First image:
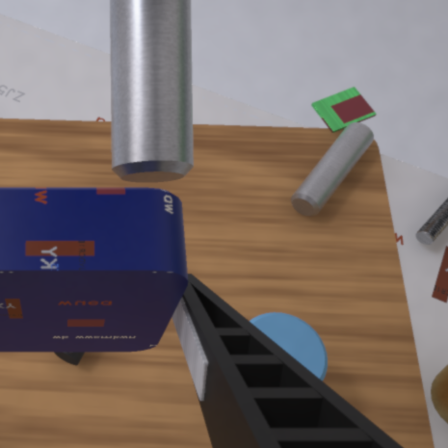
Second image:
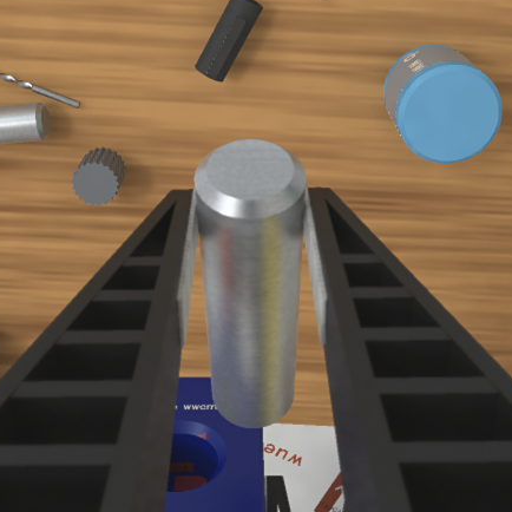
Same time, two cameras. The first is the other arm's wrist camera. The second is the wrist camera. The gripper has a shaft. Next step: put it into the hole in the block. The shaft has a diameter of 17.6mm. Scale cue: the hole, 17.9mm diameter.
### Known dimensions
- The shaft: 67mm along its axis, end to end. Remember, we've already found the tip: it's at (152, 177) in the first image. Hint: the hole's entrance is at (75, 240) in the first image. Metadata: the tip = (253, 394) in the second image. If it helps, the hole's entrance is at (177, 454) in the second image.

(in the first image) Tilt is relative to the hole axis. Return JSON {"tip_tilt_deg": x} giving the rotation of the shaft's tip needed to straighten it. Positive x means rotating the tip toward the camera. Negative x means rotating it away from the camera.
{"tip_tilt_deg": 21.0}
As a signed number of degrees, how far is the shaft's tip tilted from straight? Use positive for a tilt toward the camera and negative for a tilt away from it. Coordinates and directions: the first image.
-21.0°
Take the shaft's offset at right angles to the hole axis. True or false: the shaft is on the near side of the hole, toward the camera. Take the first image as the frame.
False
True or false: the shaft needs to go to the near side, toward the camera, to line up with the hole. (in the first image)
True
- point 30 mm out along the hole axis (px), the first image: (74, 119)
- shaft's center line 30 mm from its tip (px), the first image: (150, 40)
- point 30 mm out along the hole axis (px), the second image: (172, 341)
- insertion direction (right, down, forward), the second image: [0.01, 0.92, 0.39]
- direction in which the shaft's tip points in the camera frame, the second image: [0.02, 0.72, 0.69]
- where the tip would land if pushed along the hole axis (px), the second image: (253, 451)
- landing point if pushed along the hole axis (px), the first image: (156, 242)
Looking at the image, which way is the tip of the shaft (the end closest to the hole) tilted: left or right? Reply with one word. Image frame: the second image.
right
